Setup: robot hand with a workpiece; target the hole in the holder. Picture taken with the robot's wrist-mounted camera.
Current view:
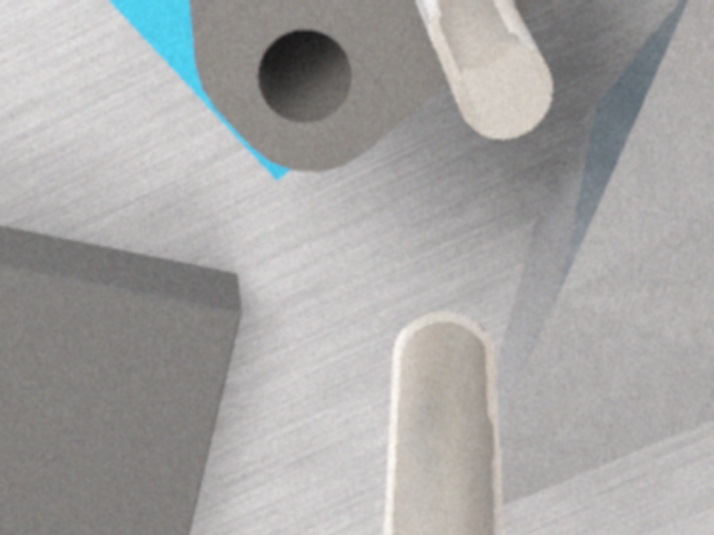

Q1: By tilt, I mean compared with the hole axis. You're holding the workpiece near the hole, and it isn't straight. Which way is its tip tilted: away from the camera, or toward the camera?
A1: away

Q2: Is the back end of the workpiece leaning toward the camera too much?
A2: Yes

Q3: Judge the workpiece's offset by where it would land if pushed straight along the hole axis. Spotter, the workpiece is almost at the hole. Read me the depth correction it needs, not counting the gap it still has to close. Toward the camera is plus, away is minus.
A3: +4 mm

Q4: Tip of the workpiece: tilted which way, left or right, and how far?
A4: 7.7° to the right

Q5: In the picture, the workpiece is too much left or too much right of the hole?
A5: Too much right

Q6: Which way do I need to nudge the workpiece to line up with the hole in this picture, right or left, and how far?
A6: Left, 7 mm
